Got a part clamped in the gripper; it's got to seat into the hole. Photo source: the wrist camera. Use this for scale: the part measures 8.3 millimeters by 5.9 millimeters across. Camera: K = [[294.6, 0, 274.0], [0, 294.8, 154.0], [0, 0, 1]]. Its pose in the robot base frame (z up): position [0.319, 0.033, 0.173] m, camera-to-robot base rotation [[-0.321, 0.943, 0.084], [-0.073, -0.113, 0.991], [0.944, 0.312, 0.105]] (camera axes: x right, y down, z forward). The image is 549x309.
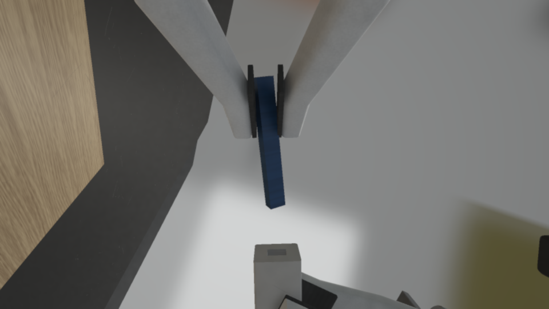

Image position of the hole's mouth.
(276, 252)

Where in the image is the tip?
(275, 205)

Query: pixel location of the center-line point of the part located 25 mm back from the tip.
(270, 158)

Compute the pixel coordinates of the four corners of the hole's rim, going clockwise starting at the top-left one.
(267, 249), (285, 248), (286, 255), (267, 255)

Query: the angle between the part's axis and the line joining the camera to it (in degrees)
64

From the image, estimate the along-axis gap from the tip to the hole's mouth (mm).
23.2

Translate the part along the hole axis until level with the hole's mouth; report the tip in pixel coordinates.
(276, 248)

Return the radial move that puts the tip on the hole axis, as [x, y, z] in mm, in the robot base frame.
[0.0, -3.8, -0.1]

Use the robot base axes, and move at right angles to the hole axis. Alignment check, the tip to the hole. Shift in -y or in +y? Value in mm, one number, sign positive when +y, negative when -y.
-3.8

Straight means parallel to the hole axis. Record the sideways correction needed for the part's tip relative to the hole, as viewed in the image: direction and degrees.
Left, 4°

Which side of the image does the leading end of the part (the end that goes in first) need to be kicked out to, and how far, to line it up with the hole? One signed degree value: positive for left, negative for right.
4°

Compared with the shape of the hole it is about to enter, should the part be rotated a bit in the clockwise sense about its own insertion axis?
Yes

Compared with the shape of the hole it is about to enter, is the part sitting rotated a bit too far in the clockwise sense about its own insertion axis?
No

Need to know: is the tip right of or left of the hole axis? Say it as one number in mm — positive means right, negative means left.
-0.2

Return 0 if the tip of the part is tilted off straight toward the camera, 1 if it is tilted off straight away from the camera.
1

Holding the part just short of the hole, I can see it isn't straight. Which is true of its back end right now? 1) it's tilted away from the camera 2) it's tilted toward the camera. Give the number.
2

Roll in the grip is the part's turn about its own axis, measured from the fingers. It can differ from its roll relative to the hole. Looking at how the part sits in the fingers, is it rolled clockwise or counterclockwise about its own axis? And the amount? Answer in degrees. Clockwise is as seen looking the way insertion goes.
Unclear from this view: probably between 6° counterclockwise and 35° counterclockwise. I'd look again from closer, or from another side.

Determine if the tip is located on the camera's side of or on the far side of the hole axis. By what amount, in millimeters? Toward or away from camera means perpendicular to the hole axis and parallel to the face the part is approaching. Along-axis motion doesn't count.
3.8 mm to the far side

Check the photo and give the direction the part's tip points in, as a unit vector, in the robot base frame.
[0.89, 0.16, 0.42]

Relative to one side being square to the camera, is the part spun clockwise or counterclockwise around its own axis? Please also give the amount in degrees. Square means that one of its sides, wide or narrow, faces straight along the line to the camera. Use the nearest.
Unclear from this view: probably between 12° counterclockwise and 41° counterclockwise. I'd look again from closer, or from another side.
